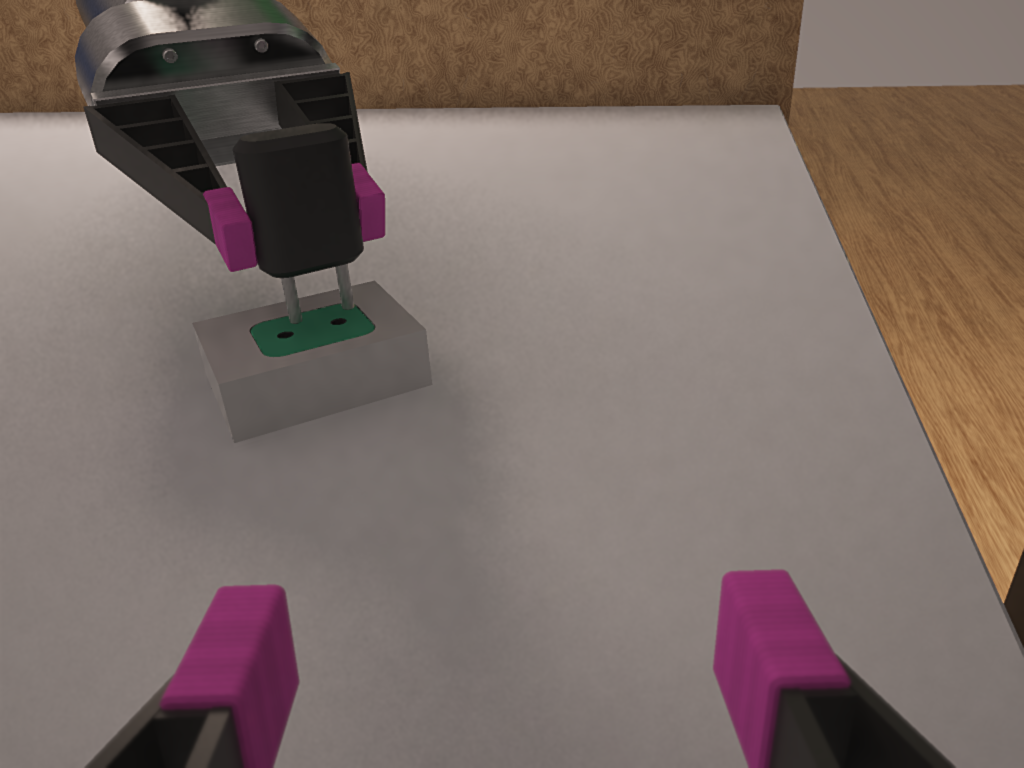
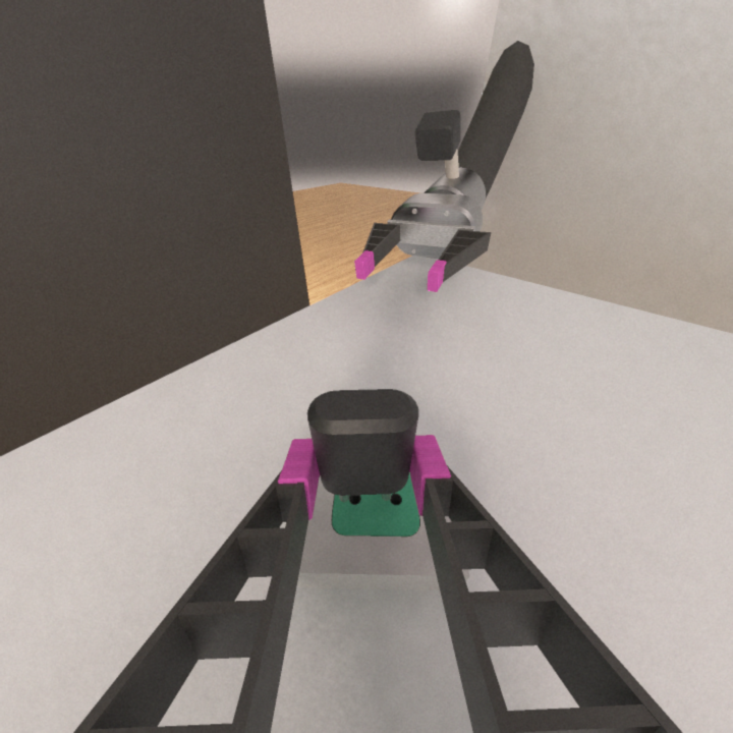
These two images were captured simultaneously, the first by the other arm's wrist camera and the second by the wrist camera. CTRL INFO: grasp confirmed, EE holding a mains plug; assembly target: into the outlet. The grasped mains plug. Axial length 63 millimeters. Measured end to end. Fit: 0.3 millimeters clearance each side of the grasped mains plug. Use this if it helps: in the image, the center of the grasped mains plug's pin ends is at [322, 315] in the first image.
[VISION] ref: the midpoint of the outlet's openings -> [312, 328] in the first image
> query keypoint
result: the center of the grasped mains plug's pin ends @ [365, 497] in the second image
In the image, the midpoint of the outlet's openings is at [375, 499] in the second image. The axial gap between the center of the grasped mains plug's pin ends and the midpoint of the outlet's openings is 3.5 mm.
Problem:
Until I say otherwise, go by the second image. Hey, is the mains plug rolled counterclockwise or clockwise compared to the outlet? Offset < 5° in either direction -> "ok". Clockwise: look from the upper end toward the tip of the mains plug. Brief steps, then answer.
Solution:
Across its tip, its midline runs from [339, 498] to [390, 496]
Matched to the outlet, that would run from [339, 496] to [390, 497]
So it's rolled about 3° counterclockwise
=> ok
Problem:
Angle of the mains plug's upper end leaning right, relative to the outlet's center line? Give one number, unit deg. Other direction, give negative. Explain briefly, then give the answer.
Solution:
Tip at [365, 497]
50 mm back along its center line: [363, 428]
If it were straight, that would be at [363, 428]
The difference has a component of 0.0 px right
At about 2.92 px/mm, that's 0.0 / 2.92 = 0.0 mm
Its upper end leans asin(0.0 / 50) = 0° that way
=> 0
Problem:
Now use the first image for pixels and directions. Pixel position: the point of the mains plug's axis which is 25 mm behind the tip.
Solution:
[310, 247]
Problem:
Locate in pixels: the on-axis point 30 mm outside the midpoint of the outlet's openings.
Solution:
[296, 246]
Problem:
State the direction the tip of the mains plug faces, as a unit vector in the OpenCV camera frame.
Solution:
[0.05, 0.87, 0.50]
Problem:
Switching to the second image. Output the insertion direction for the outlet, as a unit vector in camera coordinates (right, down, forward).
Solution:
[0.01, 0.76, 0.65]
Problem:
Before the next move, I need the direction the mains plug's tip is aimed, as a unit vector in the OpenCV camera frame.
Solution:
[0.01, 0.76, 0.65]
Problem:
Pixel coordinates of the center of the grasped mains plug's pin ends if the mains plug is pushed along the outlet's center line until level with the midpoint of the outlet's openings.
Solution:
[365, 500]
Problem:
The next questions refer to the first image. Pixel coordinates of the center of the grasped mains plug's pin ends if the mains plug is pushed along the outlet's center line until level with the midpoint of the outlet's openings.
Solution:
[324, 324]
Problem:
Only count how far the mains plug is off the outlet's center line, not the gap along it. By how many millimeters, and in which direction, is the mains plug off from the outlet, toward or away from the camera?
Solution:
1.8 mm away from the camera
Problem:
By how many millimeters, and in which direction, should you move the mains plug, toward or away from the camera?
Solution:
1.8 mm toward the camera
